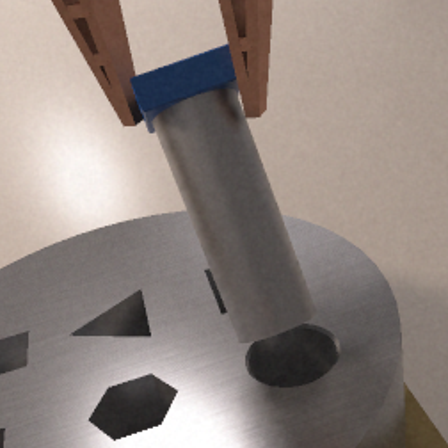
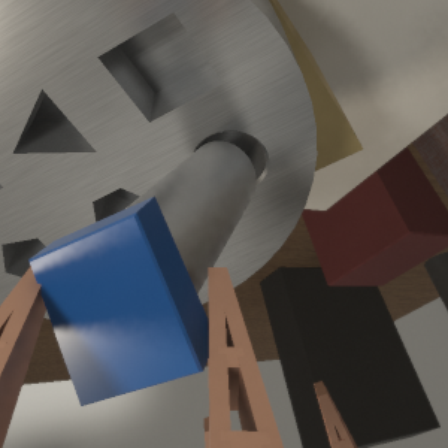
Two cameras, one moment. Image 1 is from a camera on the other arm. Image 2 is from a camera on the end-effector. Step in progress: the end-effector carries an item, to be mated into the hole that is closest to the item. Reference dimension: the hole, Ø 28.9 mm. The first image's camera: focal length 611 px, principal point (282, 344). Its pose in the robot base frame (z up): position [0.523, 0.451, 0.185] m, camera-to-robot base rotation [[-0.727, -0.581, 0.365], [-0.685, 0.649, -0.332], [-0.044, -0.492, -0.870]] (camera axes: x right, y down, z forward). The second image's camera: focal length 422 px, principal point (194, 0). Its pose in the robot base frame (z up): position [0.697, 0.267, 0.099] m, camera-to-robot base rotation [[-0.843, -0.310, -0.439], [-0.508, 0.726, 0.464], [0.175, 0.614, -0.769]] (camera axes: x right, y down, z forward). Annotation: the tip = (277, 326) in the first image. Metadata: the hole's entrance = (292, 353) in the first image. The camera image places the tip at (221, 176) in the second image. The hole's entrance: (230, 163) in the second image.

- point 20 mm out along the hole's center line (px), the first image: (282, 303)
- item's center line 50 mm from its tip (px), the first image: (219, 173)
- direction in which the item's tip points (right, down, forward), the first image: [0.35, 0.92, 0.18]
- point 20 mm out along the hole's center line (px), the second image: (233, 202)
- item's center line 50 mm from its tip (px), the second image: (167, 240)
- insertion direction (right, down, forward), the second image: [0.03, -0.34, 0.94]
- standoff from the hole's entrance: 9.4 mm
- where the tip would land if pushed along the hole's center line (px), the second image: (220, 159)
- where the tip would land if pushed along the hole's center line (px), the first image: (282, 349)

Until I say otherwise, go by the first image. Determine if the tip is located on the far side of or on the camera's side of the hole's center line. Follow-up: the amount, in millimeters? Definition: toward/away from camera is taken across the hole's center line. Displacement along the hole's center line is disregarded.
far side, 3.1 mm

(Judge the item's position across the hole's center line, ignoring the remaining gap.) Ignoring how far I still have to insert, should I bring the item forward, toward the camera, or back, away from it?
I should bring it forward.

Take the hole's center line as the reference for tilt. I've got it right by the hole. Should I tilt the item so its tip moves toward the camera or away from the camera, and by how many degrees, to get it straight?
Tip away from the camera, 28°

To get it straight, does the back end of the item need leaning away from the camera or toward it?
Toward the camera

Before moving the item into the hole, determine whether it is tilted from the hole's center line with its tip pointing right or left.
right

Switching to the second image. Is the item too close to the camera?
Yes.
